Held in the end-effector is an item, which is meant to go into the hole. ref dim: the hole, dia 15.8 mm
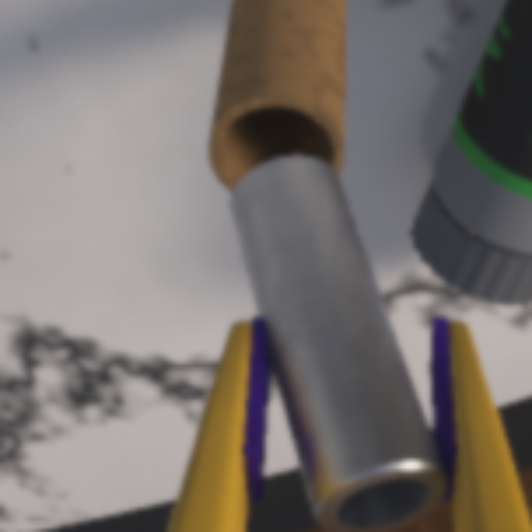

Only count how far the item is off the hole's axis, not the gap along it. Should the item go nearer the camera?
No
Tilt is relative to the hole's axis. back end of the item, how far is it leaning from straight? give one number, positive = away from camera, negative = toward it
+9°
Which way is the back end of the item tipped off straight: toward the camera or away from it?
The back end is tipped away from the camera.
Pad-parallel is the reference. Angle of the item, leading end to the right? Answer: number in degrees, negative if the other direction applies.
-15
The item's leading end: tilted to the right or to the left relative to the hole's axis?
Left
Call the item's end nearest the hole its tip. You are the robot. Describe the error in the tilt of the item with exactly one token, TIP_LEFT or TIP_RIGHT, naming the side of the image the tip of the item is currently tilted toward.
TIP_LEFT
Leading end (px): (285, 197)
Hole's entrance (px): (276, 154)
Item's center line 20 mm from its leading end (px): (321, 312)
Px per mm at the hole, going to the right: 7.1
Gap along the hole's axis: 12.3 mm
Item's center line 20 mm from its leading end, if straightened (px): (278, 296)
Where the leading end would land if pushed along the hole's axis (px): (289, 144)
